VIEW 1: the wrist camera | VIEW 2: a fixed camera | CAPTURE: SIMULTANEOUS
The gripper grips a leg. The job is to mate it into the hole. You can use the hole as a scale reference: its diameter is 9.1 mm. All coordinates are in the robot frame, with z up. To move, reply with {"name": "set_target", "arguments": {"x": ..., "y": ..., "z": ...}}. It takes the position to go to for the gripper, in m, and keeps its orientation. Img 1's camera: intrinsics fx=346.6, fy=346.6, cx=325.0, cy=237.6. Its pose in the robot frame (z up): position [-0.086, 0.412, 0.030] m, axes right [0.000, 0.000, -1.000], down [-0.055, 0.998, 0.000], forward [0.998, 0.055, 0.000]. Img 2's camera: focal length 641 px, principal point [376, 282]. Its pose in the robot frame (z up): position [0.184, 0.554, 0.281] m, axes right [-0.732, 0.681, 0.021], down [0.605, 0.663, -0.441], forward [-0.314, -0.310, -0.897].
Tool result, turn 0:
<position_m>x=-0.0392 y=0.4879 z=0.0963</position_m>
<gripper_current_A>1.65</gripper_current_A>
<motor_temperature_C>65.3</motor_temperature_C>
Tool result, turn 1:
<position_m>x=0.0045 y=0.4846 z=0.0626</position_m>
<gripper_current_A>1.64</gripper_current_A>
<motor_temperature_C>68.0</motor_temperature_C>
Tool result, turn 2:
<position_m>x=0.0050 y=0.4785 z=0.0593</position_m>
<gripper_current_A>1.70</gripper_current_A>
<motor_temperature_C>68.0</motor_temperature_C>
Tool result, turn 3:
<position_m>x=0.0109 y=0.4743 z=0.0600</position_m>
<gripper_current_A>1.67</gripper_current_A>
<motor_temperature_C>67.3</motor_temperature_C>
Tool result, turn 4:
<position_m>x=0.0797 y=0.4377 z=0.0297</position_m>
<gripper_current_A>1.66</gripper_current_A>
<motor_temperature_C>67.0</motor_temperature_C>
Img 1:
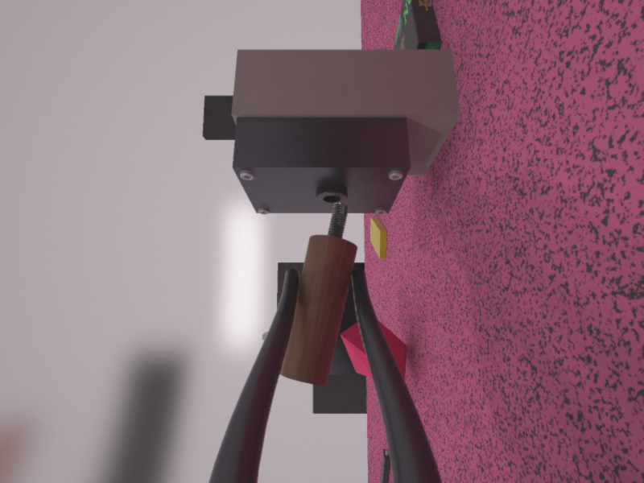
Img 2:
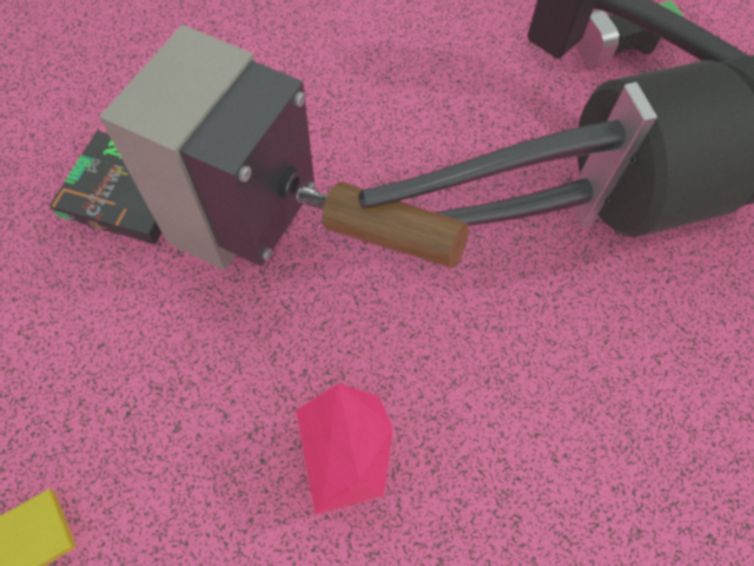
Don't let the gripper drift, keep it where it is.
{"name": "set_target", "arguments": {"x": 0.0797, "y": 0.4377, "z": 0.0297}}
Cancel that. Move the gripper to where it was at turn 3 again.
{"name": "set_target", "arguments": {"x": 0.0109, "y": 0.4743, "z": 0.0600}}
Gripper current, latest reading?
1.66 A
